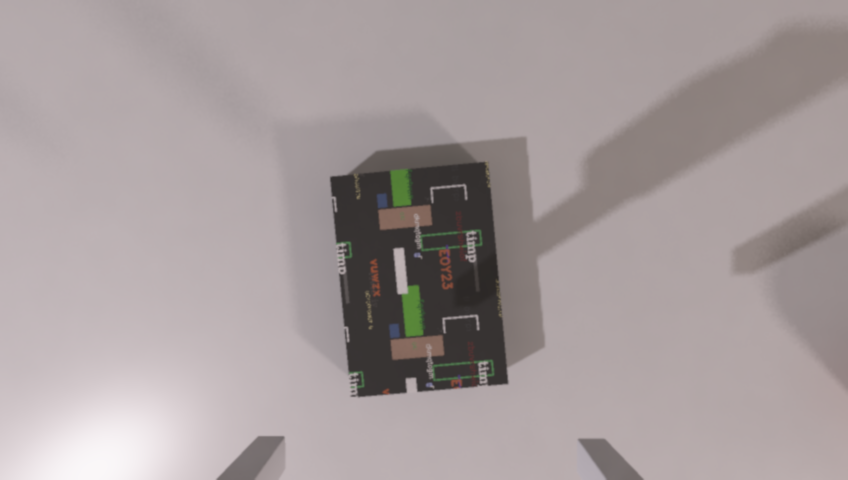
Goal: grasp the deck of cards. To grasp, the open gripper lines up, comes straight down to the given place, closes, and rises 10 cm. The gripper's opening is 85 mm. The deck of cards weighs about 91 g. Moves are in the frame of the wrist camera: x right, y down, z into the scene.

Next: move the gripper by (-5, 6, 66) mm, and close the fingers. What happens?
It slips out as the fingers close.

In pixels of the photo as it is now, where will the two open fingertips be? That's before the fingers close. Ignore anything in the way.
(318, 398) and (515, 400)
